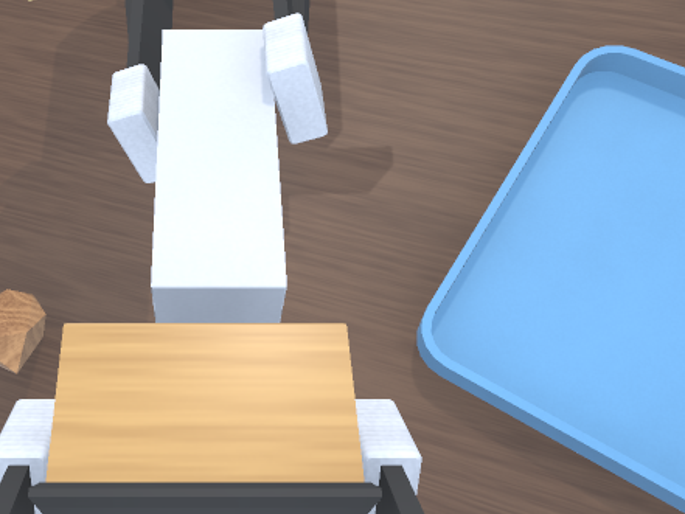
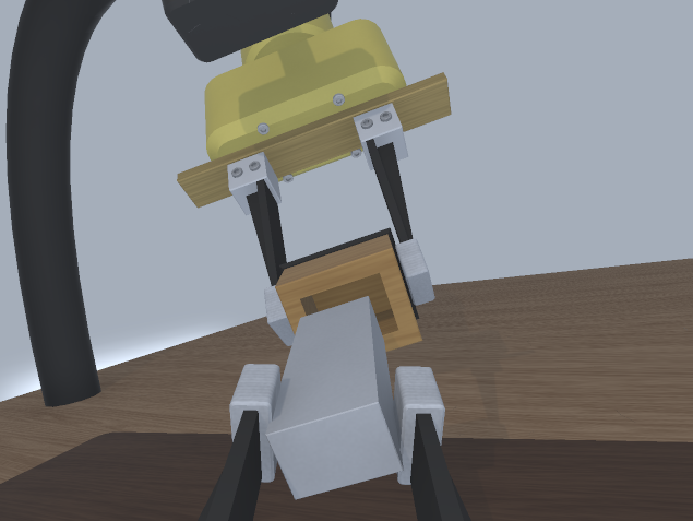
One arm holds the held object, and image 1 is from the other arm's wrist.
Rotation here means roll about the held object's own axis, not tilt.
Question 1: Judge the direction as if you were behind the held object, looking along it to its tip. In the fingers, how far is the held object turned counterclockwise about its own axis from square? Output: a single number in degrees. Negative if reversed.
+20
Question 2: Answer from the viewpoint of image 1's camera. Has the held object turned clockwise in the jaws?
Yes
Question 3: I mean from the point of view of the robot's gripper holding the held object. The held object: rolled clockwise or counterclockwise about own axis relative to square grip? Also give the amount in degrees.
Counterclockwise, 20 degrees
